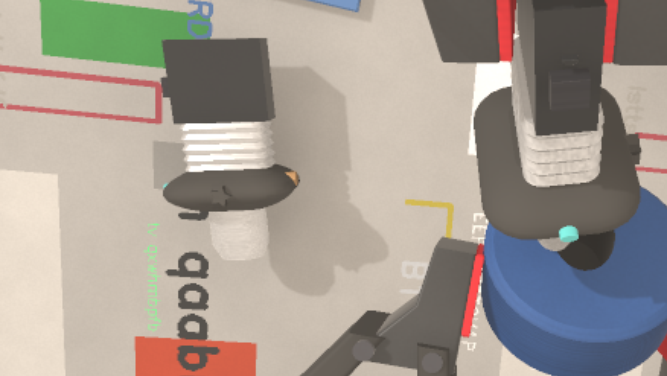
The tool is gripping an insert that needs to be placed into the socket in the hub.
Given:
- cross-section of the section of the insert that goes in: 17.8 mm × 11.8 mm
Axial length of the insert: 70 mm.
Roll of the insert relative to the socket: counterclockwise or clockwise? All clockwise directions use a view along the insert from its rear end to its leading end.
counterclockwise

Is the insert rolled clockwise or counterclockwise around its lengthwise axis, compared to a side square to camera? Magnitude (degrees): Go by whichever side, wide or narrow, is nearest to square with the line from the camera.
8° counterclockwise

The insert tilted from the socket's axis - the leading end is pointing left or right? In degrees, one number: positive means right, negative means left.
6

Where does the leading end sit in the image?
(553, 227)

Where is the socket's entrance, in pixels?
(583, 232)

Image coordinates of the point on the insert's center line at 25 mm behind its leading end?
(554, 151)

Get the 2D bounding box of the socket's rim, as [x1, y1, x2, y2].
[552, 197, 614, 270]

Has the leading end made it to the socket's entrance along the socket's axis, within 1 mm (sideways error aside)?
yes

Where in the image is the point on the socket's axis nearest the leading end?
(584, 231)

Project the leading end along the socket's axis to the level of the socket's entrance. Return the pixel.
(552, 228)
